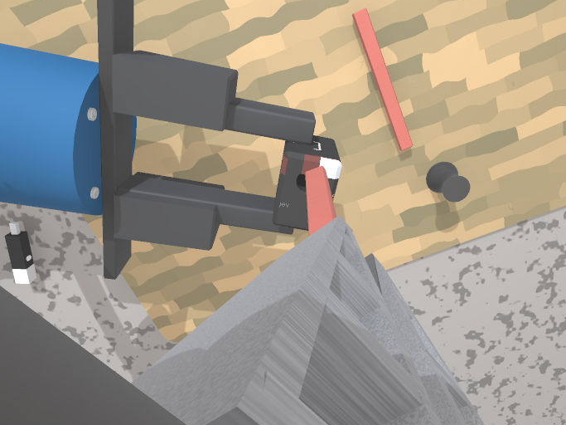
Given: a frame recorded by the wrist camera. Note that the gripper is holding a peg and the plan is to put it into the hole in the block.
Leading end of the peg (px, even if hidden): (315, 173)
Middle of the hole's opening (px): (307, 181)
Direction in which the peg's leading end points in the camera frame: [-0.04, -0.37, 0.93]
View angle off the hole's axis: 21°
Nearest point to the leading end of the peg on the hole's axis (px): (307, 192)
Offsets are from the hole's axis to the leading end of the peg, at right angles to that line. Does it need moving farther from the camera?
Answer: Yes.
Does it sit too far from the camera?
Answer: No.
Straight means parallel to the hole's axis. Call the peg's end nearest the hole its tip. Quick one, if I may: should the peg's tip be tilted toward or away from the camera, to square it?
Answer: Toward
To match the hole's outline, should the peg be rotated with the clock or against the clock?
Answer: with
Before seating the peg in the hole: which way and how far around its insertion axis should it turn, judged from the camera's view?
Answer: clockwise 32°
